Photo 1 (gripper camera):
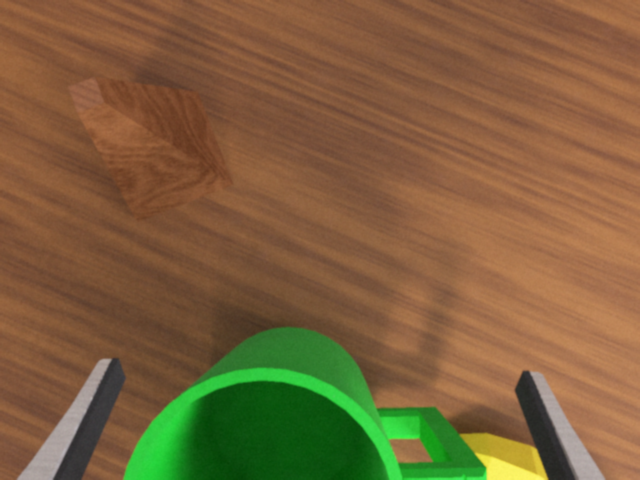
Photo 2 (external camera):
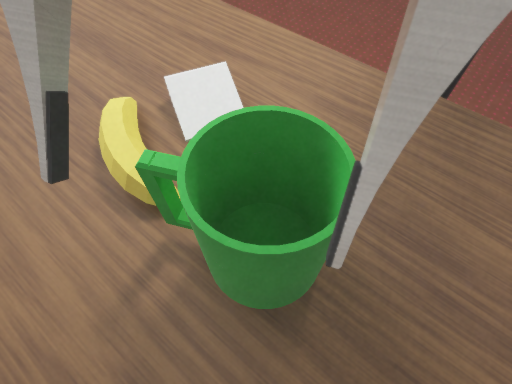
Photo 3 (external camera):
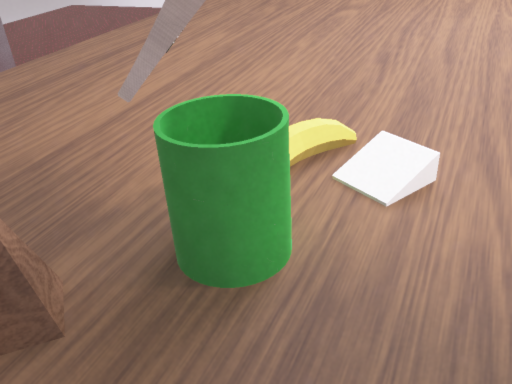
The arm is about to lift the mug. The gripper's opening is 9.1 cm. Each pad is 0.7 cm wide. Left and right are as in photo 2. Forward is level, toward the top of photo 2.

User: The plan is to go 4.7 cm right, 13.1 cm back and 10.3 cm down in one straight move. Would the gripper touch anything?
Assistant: No
